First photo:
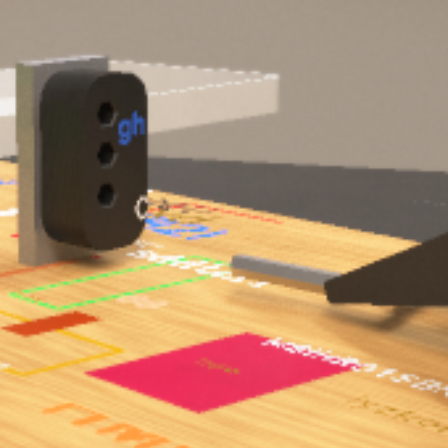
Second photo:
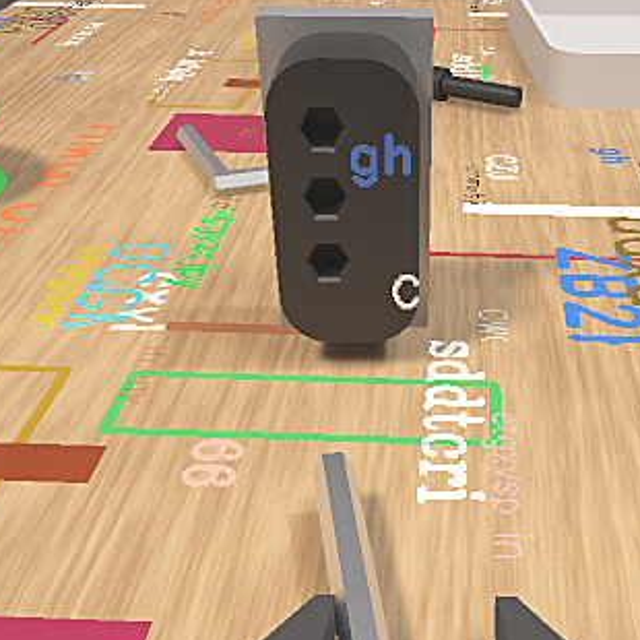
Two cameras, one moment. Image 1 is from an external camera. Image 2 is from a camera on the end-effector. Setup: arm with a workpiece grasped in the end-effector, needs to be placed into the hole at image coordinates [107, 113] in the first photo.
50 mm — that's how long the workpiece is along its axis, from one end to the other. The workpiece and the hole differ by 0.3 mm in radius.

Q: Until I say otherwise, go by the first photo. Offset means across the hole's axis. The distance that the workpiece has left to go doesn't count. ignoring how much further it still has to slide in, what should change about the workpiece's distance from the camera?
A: make it closer
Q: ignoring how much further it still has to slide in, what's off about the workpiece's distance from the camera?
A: it's too far
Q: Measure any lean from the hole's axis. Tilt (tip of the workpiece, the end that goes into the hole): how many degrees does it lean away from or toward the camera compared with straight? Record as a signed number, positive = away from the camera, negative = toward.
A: -9.0°
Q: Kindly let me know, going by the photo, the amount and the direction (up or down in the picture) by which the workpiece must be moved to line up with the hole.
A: Up, 36.2 mm
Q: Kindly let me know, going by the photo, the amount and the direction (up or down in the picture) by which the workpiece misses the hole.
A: Down, 36.2 mm
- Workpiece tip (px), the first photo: (234, 264)
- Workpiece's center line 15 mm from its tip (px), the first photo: (282, 274)
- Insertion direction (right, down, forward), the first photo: [-0.65, -0.13, 0.75]
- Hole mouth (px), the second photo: (321, 129)
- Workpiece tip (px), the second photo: (332, 465)
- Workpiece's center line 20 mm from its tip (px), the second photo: (347, 548)
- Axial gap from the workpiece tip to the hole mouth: 47.0 mm
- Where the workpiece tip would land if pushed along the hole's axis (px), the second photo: (344, 328)
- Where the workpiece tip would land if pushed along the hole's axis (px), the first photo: (113, 239)
